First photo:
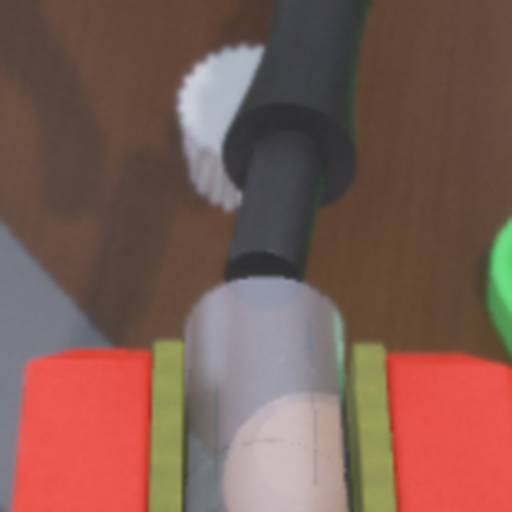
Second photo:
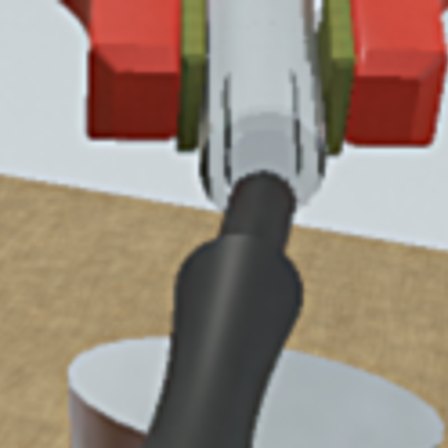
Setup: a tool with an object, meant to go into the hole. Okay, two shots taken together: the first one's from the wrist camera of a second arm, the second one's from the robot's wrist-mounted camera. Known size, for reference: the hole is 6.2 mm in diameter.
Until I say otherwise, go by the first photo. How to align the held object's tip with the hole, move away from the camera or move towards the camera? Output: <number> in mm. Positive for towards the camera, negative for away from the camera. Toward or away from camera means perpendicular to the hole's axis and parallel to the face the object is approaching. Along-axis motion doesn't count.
0
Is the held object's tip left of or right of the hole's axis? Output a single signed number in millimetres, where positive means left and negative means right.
0
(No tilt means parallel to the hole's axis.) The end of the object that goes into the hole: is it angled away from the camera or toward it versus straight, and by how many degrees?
Toward the camera, 2°
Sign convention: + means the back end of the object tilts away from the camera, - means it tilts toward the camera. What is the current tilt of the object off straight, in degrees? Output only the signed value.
+2
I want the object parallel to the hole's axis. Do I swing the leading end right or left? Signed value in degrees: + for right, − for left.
9
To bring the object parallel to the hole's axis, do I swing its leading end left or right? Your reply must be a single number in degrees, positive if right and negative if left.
9
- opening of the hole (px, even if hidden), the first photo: [263, 328]
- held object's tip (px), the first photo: [262, 280]
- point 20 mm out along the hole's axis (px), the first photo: [259, 129]
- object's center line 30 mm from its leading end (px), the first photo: [318, 21]
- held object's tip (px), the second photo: [263, 201]
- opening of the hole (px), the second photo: [262, 168]
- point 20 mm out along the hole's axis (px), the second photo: [268, 308]
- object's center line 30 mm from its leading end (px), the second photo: [201, 434]
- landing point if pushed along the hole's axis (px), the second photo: [261, 170]
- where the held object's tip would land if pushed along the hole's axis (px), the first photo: [263, 330]
